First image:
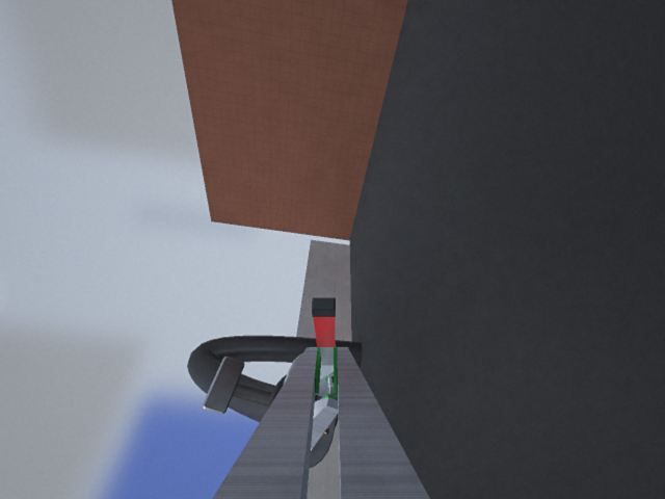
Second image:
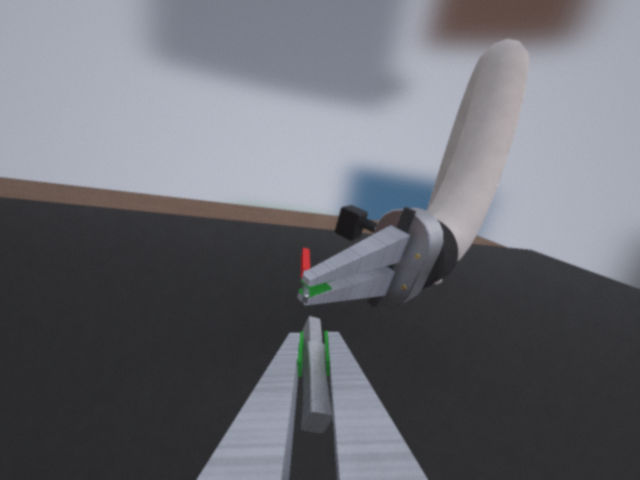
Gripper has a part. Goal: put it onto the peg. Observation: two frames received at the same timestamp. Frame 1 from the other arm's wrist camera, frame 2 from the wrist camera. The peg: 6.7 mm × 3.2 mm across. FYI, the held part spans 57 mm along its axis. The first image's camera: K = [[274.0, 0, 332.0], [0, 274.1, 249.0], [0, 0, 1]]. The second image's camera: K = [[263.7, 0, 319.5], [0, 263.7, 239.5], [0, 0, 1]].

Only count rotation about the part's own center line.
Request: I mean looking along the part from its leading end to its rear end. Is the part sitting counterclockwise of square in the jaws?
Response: Yes

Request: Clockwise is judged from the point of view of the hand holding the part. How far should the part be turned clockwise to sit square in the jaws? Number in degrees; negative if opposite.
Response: -23

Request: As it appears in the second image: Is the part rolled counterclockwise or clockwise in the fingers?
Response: Clockwise

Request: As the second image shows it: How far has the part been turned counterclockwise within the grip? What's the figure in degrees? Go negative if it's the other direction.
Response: -23
